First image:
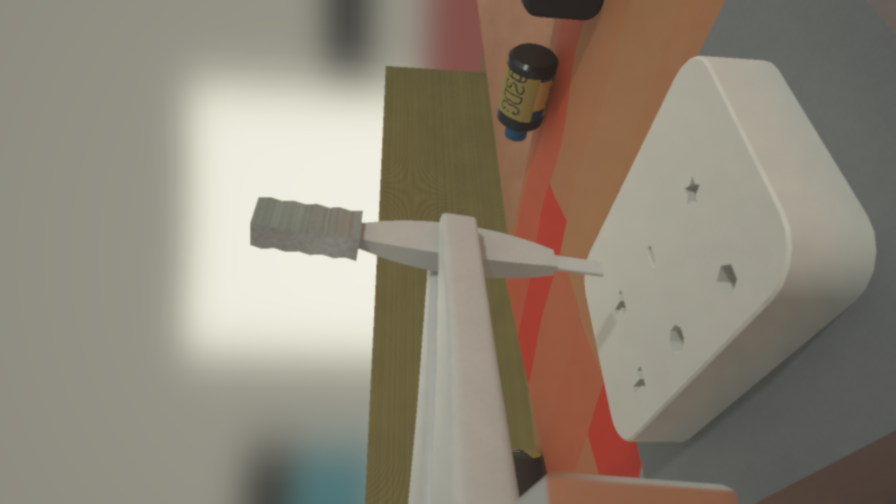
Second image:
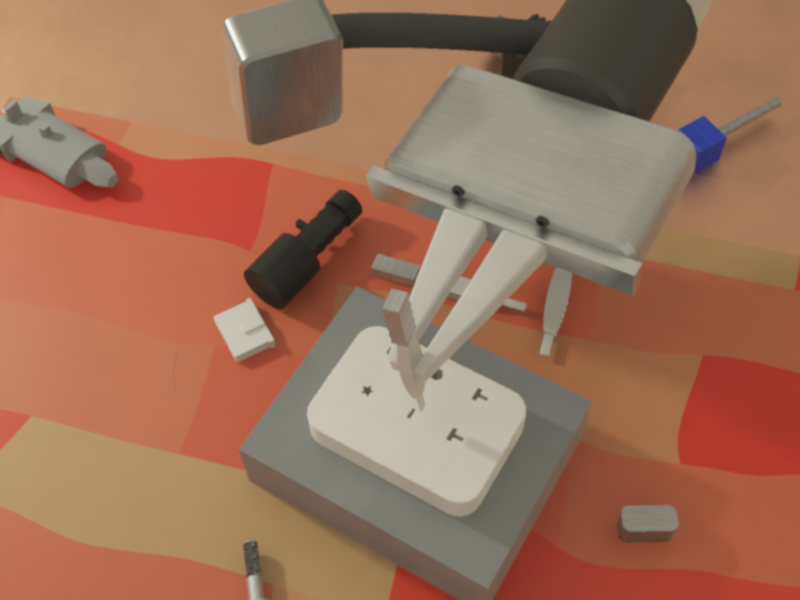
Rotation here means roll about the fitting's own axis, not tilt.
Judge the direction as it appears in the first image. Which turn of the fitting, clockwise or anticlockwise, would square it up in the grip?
clockwise
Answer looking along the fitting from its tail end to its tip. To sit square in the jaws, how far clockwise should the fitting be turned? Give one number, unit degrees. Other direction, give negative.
10
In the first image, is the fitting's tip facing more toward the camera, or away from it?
away
